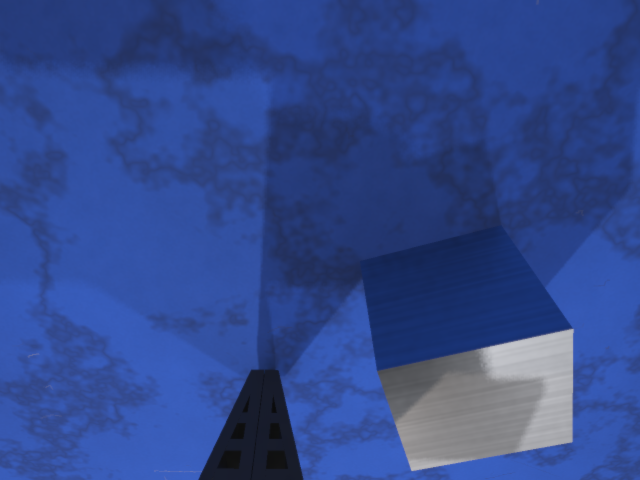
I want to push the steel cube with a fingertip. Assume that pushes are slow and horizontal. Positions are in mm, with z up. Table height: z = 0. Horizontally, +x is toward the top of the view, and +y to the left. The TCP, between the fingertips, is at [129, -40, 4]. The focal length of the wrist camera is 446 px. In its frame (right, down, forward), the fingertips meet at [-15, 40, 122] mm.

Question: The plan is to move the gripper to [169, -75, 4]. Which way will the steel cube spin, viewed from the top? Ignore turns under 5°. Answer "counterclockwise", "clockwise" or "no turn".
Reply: clockwise
